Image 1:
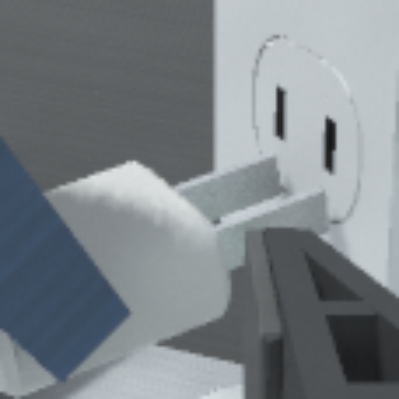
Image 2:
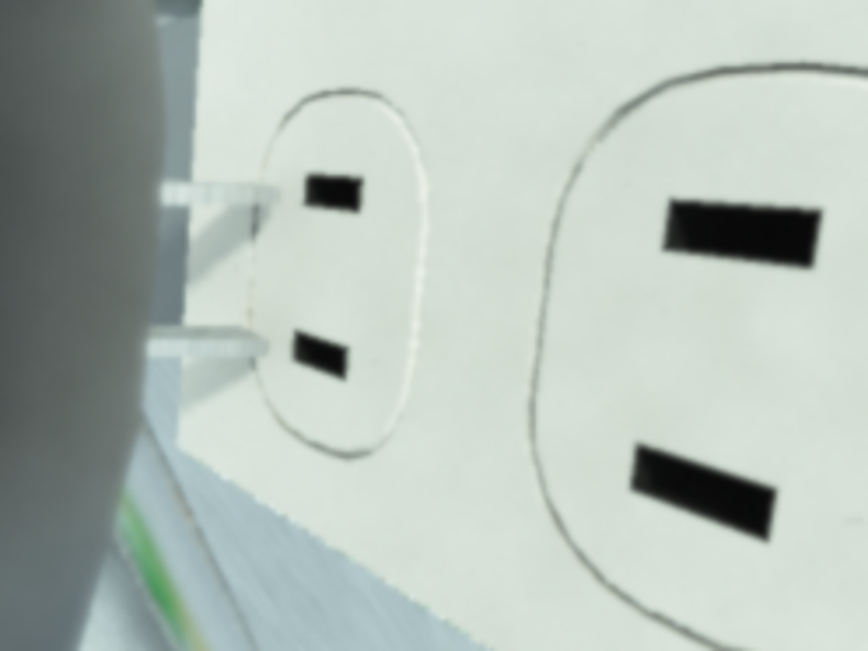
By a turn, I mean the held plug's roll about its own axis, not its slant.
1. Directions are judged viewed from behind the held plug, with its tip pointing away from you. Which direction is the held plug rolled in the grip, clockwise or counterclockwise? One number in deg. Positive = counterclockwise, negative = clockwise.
-11
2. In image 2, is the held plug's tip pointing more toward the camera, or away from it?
away
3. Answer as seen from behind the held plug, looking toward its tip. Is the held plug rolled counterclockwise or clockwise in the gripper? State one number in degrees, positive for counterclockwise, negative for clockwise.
-11
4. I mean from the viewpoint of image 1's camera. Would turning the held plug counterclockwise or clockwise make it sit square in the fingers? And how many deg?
counterclockwise, 11 degrees
